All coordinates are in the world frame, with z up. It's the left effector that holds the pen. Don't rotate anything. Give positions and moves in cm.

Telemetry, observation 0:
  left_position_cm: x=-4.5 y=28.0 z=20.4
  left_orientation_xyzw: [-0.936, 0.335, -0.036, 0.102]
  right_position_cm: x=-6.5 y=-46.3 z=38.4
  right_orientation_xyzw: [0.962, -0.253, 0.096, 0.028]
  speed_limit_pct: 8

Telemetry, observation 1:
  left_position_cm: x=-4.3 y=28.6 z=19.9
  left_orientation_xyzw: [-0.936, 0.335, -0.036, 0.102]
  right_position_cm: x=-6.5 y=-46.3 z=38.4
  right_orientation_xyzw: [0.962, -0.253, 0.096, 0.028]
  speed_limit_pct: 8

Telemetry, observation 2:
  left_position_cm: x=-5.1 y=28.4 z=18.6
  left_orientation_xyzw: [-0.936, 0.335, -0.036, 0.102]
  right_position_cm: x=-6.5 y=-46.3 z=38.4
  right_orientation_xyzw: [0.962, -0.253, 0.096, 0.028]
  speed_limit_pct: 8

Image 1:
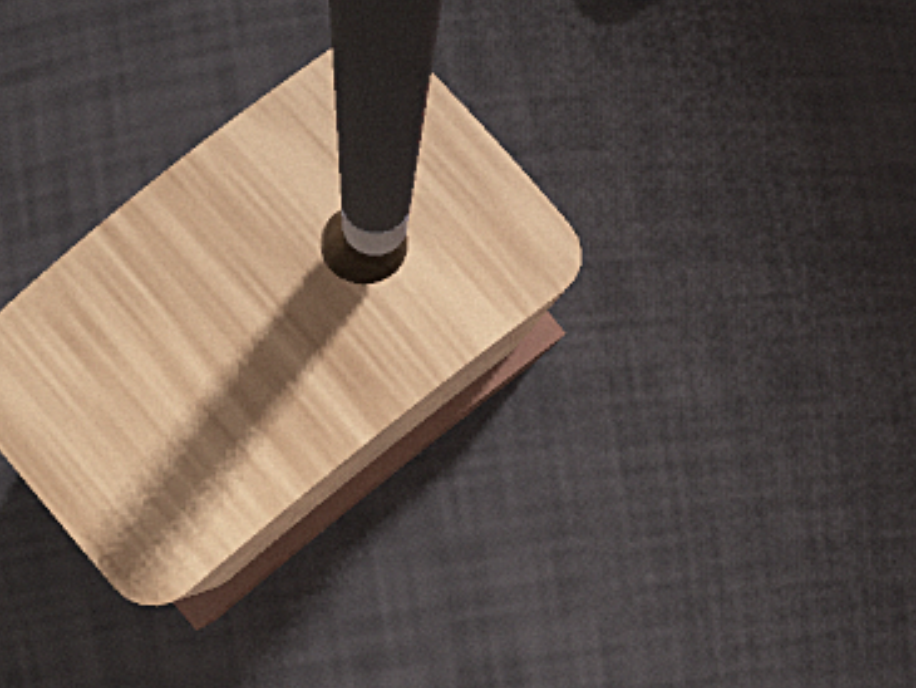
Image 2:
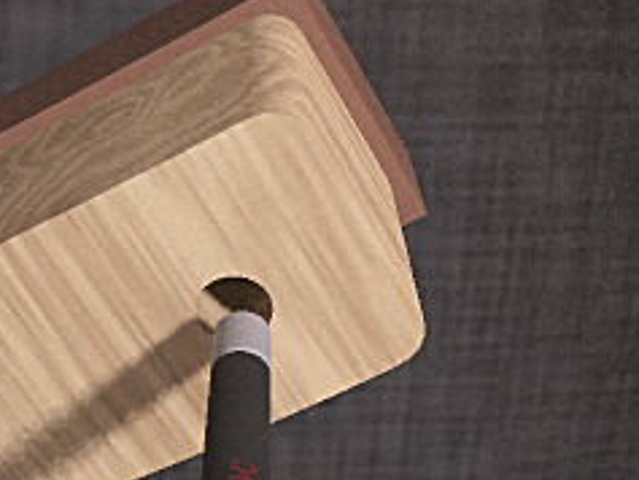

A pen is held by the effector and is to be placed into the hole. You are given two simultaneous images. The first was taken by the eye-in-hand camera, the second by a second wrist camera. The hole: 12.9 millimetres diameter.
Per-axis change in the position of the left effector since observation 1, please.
x=-0.8 y=-0.2 z=-1.3
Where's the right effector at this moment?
x=-6.5 y=-46.3 z=38.4
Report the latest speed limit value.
8%
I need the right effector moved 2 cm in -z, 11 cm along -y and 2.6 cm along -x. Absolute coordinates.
x=-9.1 y=-57.3 z=36.4
